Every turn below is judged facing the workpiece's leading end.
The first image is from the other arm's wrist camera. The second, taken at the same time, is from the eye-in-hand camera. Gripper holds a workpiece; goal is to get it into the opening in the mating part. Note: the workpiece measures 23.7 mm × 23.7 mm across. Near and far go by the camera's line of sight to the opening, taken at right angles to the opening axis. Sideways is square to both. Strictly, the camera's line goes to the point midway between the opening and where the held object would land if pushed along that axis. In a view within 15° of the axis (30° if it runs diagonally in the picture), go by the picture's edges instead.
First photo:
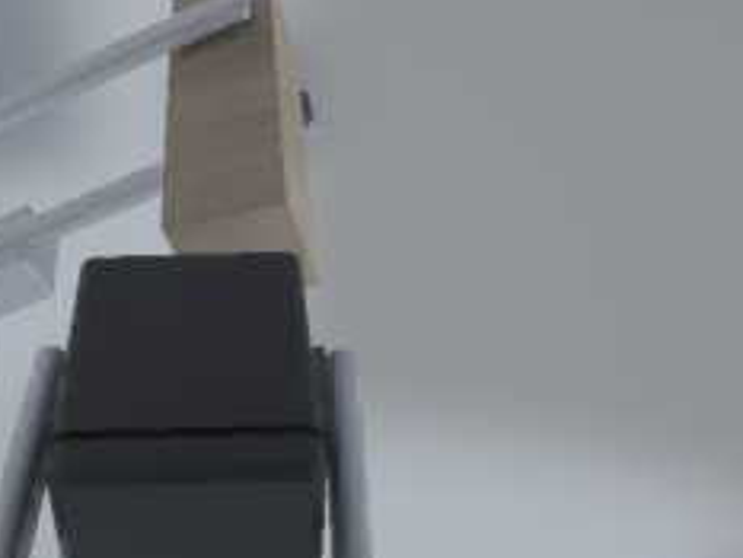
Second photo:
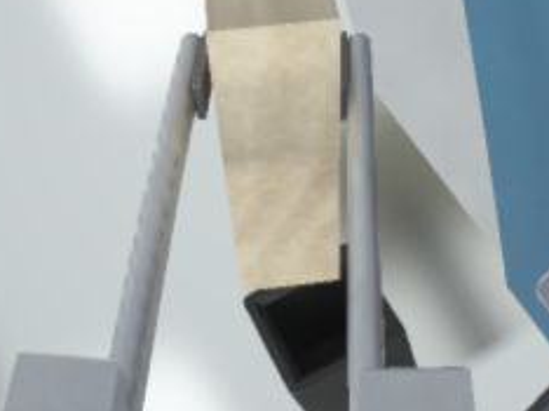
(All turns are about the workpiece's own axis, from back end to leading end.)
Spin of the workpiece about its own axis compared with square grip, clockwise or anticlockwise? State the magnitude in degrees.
10° clockwise

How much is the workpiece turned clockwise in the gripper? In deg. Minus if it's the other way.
10

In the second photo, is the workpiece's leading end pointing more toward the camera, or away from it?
away
